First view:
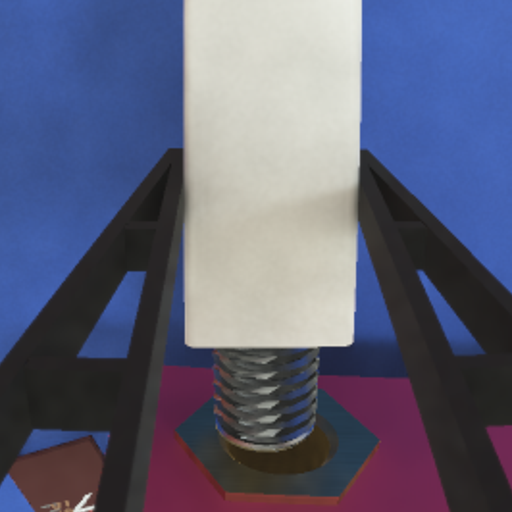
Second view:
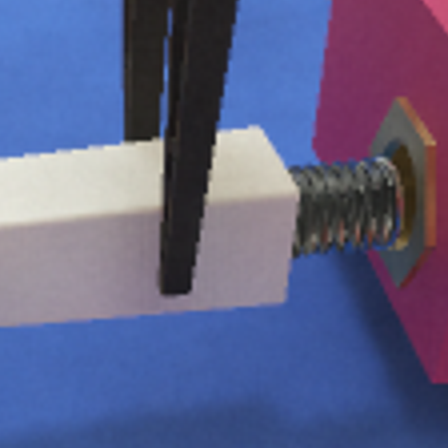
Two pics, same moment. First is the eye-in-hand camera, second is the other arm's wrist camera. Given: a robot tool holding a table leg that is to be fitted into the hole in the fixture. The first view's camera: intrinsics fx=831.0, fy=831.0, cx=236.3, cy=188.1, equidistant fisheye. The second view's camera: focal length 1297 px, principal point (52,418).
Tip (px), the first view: (265,422)
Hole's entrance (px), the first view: (278,436)
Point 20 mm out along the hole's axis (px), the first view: (292,326)
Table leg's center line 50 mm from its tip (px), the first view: (269,106)
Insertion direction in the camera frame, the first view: [-0.08, 0.93, 0.35]
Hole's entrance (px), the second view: (396,194)
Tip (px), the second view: (386,202)
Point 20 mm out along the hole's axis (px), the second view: (283,201)
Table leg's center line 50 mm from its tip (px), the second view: (102,232)
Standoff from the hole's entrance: 2.4 mm
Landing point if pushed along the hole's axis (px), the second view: (400,201)
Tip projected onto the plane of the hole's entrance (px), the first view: (263,435)

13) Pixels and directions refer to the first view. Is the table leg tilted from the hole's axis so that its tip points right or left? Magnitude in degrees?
Right, 4.5°

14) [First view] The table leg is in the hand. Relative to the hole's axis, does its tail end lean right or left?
Left

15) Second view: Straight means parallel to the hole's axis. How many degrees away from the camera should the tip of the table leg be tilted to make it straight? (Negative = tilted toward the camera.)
-4.0°

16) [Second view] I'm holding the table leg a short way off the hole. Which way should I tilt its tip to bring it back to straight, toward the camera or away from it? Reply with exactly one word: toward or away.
toward
